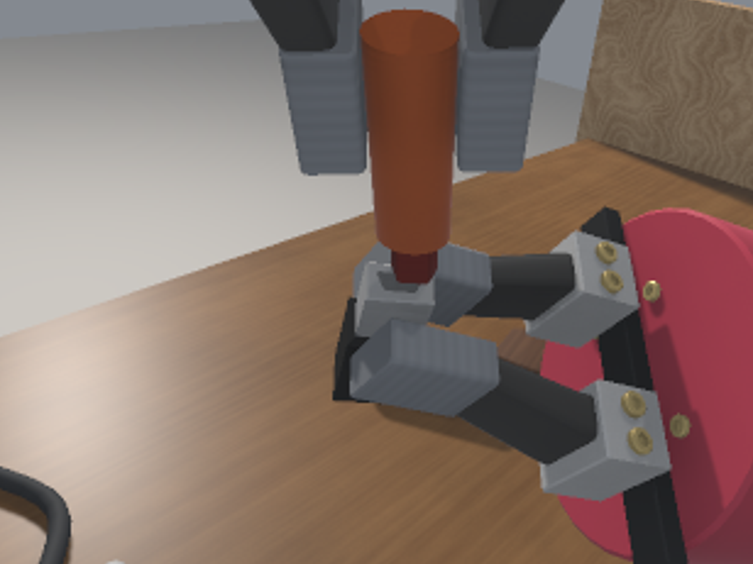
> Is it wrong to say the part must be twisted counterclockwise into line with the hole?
No
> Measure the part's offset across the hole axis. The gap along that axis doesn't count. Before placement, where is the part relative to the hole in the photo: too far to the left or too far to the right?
It's too far to the right.
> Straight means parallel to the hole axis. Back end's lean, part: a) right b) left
b
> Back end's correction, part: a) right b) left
a
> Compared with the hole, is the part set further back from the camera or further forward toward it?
Further back
